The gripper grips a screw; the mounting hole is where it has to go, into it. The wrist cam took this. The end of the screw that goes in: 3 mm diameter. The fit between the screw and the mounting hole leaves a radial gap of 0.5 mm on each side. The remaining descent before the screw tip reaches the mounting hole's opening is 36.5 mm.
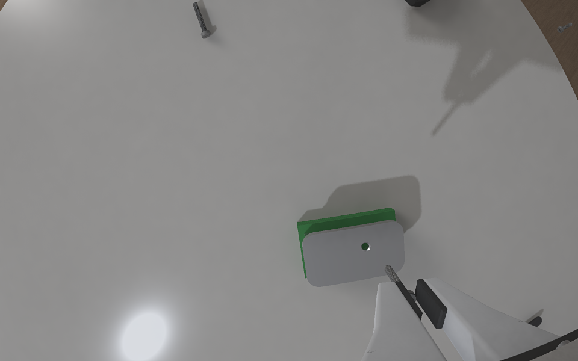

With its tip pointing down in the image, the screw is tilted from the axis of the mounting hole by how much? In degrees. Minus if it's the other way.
-3
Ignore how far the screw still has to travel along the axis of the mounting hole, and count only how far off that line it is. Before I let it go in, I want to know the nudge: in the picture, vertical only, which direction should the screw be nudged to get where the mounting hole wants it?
Down
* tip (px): (387, 267)
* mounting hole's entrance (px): (365, 247)
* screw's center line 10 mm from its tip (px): (395, 279)
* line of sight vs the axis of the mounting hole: 25°
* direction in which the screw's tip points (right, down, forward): [0.00, -0.17, 0.99]
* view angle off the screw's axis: 32°
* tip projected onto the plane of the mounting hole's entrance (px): (365, 239)
